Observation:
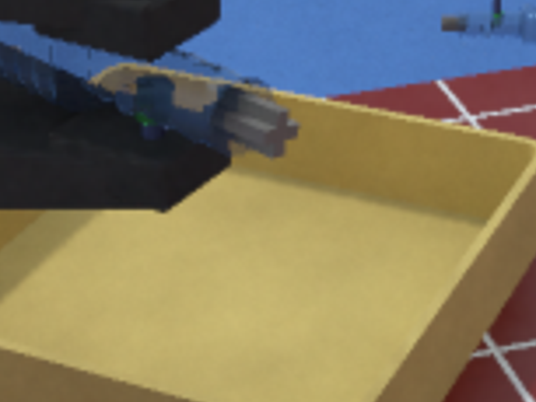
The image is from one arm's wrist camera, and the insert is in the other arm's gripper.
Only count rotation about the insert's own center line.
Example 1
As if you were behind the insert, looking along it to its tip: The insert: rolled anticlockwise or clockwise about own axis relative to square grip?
Anticlockwise
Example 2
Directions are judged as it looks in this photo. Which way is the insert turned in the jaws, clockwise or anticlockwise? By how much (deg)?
Clockwise, 12°
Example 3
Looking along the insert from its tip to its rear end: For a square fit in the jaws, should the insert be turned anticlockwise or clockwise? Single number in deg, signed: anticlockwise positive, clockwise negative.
12
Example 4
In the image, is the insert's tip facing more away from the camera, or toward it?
Toward
